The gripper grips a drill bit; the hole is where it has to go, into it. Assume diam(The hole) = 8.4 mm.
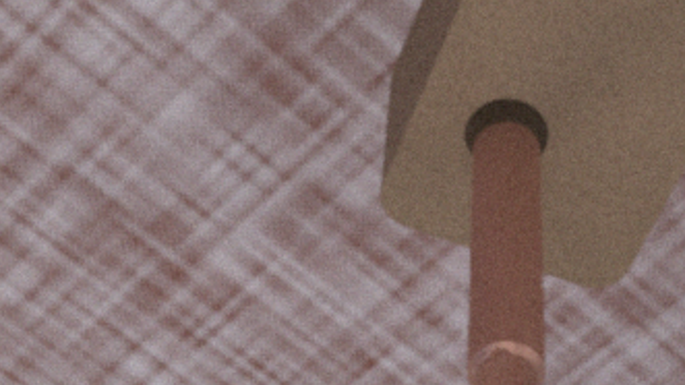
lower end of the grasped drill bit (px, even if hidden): [506, 147]
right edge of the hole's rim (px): [548, 135]
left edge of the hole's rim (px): [464, 135]
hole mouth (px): [506, 135]
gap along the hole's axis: 1.4 mm
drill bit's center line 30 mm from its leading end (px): [506, 329]
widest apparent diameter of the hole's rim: 84 px
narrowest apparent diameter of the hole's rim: 72 px
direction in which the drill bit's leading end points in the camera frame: [0.00, -0.66, 0.76]
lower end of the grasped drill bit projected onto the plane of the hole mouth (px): [506, 140]
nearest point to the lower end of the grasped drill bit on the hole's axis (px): [506, 142]
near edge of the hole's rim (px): [506, 98]

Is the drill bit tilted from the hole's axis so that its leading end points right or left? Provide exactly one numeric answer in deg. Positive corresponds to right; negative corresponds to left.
0

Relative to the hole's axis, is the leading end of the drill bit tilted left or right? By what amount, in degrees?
0 degrees

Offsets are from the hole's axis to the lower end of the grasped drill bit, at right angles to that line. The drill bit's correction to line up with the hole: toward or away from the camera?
Toward
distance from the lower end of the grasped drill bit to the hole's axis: 0.6 mm
